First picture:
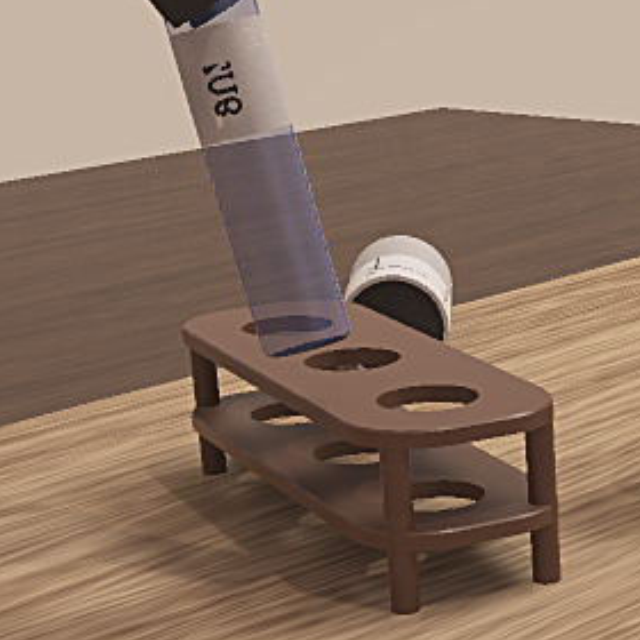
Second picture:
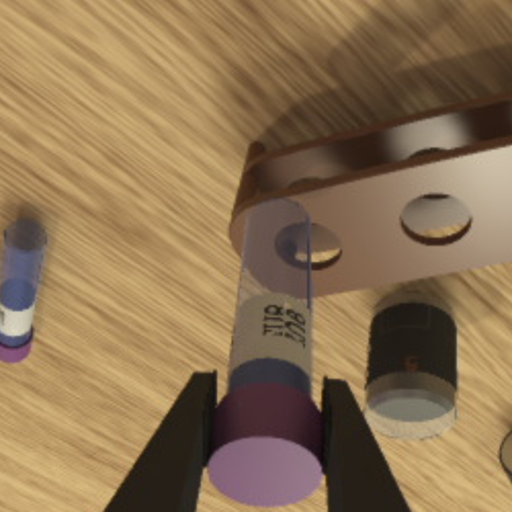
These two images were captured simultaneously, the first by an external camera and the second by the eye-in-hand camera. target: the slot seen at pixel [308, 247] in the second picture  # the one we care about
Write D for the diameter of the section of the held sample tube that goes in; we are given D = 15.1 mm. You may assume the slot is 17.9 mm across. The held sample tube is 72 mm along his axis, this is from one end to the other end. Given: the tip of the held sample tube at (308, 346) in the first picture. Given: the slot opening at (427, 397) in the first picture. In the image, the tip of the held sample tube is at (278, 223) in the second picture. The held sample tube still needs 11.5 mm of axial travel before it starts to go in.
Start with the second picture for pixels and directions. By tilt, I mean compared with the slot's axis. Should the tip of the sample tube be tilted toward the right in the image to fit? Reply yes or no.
yes
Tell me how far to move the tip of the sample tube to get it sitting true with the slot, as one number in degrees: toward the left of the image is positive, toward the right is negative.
-5°
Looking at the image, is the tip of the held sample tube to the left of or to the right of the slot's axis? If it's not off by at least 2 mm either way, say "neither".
Left
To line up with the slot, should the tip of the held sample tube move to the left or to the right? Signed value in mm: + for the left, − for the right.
-8
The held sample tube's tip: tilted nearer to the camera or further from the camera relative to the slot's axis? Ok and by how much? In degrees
12 degrees further
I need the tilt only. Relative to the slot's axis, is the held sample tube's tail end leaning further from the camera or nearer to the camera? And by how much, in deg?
12 degrees nearer
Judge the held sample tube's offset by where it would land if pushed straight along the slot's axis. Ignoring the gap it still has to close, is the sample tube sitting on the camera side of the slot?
Yes
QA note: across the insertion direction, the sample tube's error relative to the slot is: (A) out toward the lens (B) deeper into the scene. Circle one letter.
A
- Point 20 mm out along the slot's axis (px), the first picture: (419, 283)
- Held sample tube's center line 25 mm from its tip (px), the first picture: (265, 199)
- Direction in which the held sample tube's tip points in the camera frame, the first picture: [0.24, 0.94, 0.26]
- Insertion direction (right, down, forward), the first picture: [0.02, 0.94, 0.34]
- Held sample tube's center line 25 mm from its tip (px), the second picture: (274, 289)
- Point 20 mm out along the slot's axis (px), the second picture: (299, 306)
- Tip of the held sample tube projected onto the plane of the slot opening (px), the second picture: (284, 190)
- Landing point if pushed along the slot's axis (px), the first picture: (314, 412)
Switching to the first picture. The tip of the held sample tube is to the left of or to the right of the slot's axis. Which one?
Left
